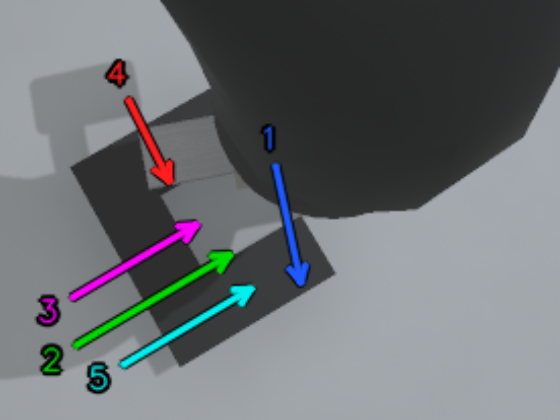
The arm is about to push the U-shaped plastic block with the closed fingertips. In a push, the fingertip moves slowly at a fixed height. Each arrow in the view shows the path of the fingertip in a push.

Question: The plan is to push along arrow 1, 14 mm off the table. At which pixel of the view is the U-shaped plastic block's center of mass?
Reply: (190, 227)

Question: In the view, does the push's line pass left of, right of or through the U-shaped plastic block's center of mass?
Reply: Right of it

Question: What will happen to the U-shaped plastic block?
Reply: It slides, and turns clockwise by about 30° (seen from above).
